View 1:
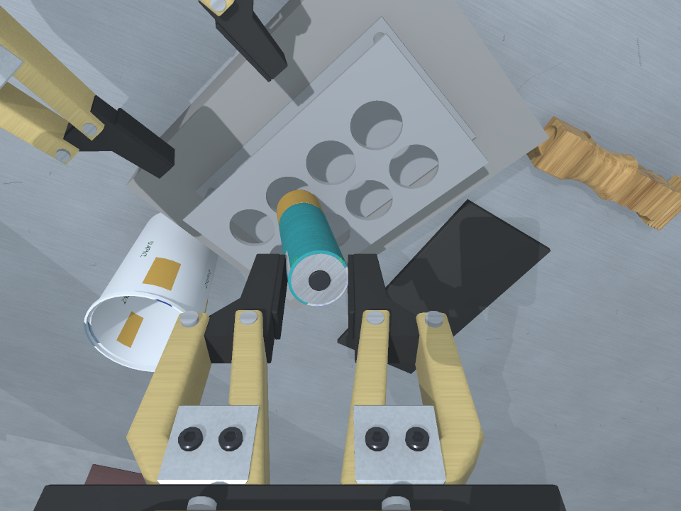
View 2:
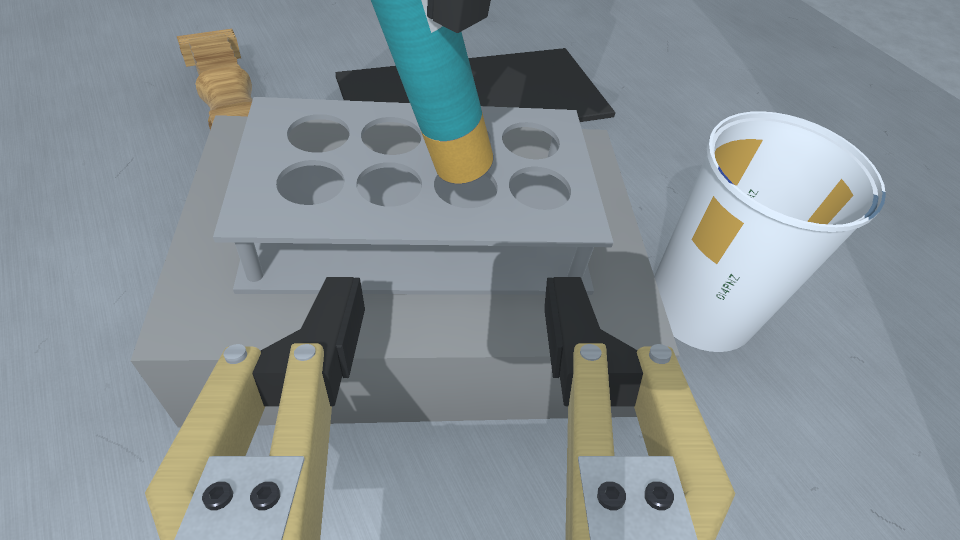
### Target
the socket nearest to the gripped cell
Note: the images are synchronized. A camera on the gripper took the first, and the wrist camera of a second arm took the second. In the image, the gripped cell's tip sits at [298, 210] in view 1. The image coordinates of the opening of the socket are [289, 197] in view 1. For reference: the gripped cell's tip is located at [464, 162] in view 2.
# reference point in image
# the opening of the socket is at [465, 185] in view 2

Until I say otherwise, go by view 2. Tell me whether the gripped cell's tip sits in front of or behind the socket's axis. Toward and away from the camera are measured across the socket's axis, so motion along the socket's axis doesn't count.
Behind
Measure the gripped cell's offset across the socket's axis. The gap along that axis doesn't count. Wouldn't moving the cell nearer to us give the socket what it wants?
Yes
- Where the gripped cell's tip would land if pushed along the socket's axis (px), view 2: [463, 174]
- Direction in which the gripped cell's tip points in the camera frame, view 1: [-0.17, -0.39, 0.90]
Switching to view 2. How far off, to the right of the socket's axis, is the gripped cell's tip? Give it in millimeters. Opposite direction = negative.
-1.1
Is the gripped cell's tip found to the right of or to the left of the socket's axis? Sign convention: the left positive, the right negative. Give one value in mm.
+1.1
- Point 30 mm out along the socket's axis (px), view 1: [283, 240]
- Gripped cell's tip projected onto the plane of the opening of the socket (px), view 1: [299, 204]
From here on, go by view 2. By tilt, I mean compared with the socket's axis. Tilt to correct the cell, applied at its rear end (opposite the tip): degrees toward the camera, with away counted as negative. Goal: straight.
-7°
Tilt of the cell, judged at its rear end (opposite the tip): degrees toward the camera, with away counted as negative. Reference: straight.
7°
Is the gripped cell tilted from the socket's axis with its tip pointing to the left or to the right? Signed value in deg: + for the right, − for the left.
+17
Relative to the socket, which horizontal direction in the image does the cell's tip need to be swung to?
Left
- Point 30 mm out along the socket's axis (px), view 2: [474, 102]
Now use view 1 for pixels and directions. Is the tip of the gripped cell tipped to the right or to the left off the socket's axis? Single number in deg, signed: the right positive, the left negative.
-7
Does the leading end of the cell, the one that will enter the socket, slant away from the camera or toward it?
away
